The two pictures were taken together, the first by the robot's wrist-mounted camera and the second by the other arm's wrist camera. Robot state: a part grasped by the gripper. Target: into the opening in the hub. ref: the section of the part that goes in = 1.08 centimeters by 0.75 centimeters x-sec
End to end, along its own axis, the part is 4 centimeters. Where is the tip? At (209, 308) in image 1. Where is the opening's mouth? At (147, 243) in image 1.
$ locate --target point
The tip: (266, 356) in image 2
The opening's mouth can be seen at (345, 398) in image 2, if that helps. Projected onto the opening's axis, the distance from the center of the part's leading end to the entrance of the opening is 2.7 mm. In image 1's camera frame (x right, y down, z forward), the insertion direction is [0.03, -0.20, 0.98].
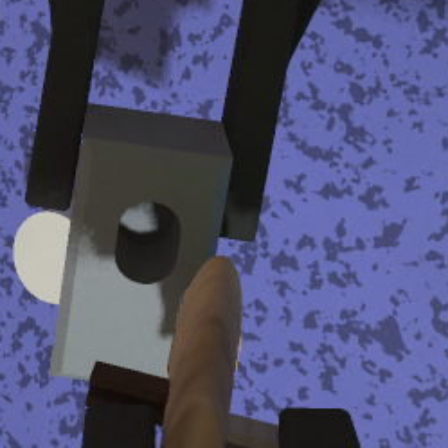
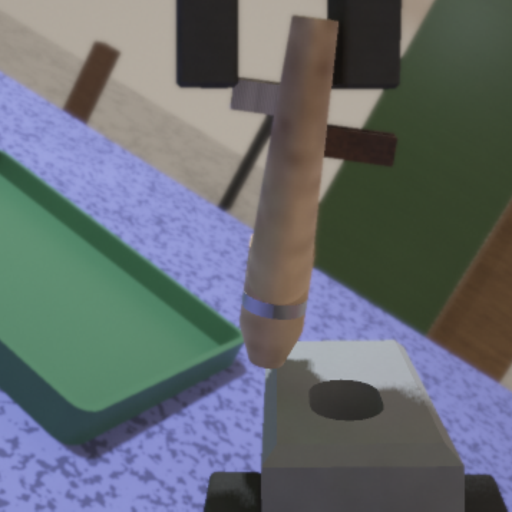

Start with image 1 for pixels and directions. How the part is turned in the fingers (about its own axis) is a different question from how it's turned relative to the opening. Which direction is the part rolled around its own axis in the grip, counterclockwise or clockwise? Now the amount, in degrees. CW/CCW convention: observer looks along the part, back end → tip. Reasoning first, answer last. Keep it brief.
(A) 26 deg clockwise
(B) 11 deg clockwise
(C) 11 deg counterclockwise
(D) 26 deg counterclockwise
Across its tip, its midline runs from (193, 304) to (226, 312)
Square in the fingers, that would run from (193, 307) to (226, 309)
So it's rolled about 11° clockwise
Answer: B
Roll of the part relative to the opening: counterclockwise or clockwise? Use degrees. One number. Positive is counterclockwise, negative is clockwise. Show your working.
Across its tip, its midline runs from (193, 304) to (226, 312)
Matched to the opening, that would run from (193, 305) to (226, 312)
So it's rolled about 2° clockwise
Answer: -2
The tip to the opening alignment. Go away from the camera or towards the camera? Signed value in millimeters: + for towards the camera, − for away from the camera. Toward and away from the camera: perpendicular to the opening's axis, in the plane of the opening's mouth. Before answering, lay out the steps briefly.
Image 1: tip at (209, 308), opening at (147, 243)
Image 2: tip at (266, 356), opening at (345, 398)
Let g be the gap along the axis, d the offset away from image 1's camera, and s the offset to the right in image 1
s ≈ 6.9 mm
In image 1 it looks 8.2 mm out along the axis: 0.43 g + 0.9 d - 0.06 s = 8.2
In image 2 it looks 4.6 mm out along the axis: 0.92 g + 0.36 d - 0.13 s = 4.6
Solving: g = 2.7 mm, d = 8.3 mm
Answer: +8.3
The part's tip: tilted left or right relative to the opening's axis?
Right
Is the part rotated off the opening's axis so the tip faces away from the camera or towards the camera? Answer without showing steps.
Away
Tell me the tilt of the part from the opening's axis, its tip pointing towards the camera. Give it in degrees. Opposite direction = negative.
-9
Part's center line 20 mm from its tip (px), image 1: (200, 379)
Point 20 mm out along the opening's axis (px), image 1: (151, 327)
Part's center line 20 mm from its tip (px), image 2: (289, 195)
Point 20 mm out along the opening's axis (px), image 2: (343, 219)
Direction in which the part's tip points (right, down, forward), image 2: [-0.13, 0.97, 0.21]
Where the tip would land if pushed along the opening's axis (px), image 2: (266, 378)
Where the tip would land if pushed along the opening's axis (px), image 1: (208, 298)
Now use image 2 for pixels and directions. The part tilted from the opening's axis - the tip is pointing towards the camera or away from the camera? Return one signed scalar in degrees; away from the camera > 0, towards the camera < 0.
+7
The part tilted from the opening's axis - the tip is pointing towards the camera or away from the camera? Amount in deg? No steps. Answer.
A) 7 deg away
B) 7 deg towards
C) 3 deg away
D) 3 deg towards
A
